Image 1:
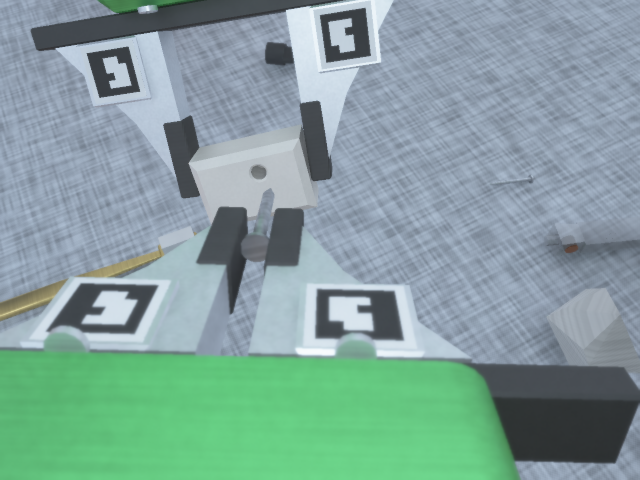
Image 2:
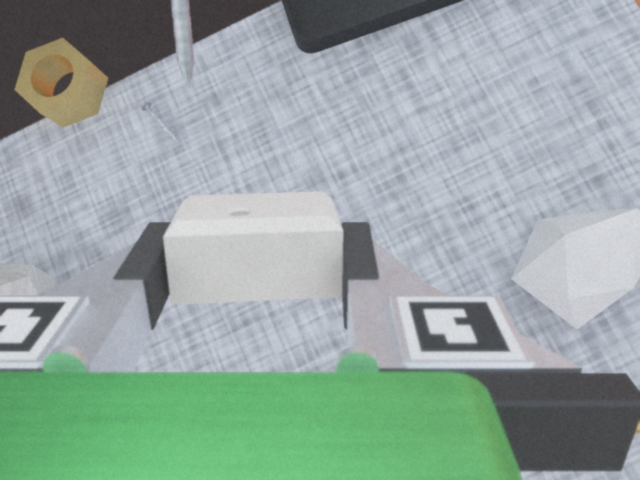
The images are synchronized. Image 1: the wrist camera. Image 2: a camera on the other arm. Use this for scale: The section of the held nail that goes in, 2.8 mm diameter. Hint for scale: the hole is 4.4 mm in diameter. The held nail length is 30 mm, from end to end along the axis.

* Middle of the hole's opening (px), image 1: x=258, y=173
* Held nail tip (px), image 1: x=270, y=188
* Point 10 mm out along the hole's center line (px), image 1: x=254, y=186
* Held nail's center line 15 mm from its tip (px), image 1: x=263, y=215
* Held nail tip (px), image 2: x=188, y=88
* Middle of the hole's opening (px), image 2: x=239, y=211
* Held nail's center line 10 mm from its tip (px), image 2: x=182, y=25
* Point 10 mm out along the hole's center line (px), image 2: x=236, y=160
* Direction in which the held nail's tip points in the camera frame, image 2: [0.02, 0.94, 0.34]
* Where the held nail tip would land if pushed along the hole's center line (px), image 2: x=200, y=218
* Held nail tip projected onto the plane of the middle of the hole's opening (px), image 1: x=279, y=156
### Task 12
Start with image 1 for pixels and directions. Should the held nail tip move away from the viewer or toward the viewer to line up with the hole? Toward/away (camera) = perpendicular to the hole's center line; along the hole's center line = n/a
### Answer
Away
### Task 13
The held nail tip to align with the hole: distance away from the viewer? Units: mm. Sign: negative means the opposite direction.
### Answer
+7
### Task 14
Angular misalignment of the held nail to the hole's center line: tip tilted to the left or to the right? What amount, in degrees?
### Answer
Left, 1°
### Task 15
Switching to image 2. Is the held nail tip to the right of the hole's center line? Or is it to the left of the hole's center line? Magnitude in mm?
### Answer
Left, 7 mm
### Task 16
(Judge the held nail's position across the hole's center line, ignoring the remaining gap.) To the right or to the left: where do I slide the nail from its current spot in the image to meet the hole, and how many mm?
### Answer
To the right, 7 mm
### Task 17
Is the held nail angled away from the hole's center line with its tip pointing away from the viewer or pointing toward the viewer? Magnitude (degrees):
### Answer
Toward, 1°
